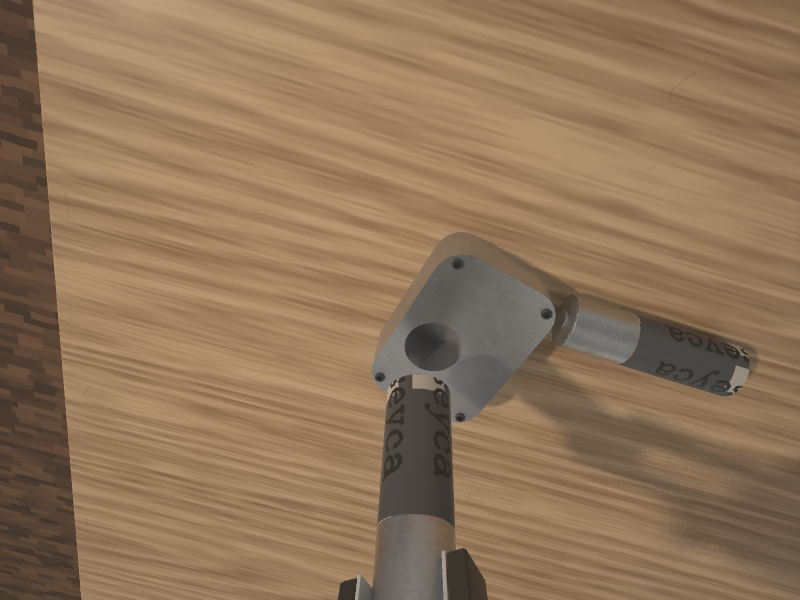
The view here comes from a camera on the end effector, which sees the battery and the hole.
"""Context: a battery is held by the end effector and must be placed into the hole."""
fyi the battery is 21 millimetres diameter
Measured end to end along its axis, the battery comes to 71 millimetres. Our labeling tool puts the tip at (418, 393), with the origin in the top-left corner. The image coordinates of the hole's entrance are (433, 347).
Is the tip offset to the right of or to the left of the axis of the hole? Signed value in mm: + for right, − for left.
-4.1

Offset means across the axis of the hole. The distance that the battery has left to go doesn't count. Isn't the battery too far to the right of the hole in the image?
No
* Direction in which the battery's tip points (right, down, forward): [0.04, -0.68, 0.73]

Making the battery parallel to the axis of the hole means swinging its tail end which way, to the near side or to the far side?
Near side

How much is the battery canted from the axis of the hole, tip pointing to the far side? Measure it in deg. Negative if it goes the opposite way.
-15

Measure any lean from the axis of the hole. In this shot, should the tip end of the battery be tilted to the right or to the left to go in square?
It should be tilted to the right.

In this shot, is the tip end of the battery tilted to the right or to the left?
It's tilted to the left.
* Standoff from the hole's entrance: 27.1 mm
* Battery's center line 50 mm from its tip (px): (415, 550)
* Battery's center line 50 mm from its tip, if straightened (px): (407, 522)
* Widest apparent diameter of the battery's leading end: 62 px
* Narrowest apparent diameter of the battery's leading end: 37 px
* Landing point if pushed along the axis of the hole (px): (422, 348)
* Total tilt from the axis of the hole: 15°
